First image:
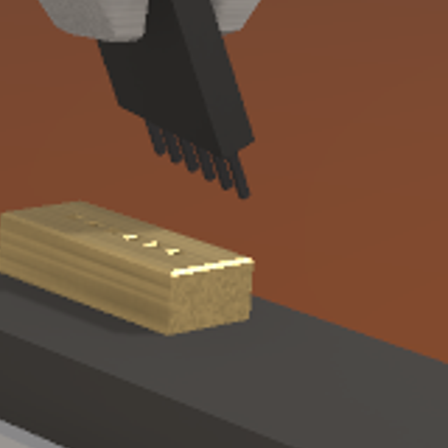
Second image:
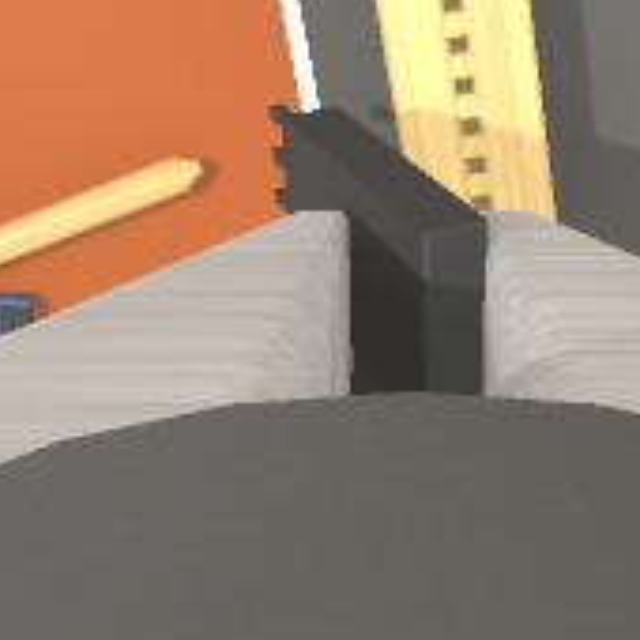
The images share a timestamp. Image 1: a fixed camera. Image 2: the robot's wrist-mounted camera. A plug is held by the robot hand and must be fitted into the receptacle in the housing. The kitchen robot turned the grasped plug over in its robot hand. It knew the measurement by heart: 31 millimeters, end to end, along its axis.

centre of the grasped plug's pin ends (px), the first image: (202, 174)
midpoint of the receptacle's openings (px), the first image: (124, 234)
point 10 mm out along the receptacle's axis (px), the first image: (130, 146)
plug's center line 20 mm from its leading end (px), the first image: (154, 28)
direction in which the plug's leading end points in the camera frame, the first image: [0.23, 0.87, 0.44]
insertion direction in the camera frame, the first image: [-0.08, 0.99, 0.13]
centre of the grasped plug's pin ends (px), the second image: (281, 214)
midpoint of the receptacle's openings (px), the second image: (467, 107)
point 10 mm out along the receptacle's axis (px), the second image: (470, 161)
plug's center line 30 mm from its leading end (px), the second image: (448, 374)
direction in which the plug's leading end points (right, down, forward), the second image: [-0.43, -0.39, 0.81]
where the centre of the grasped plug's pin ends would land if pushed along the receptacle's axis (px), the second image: (285, 192)
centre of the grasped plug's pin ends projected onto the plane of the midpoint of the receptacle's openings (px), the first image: (200, 206)
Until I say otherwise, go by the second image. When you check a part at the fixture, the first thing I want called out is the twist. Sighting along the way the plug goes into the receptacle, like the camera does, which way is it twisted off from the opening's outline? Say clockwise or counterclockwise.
clockwise
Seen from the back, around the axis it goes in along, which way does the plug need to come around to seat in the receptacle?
Counterclockwise
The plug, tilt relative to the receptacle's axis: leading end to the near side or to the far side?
far side
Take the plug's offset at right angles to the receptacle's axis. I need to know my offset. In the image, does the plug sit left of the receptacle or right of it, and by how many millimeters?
Left of it, 14.2 mm
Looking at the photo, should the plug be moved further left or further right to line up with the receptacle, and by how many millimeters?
Further right, 14.2 mm
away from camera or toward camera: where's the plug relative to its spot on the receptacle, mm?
away from camera, 8.9 mm
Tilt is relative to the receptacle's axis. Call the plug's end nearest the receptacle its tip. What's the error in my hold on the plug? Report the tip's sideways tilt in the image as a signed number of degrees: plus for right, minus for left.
-26°
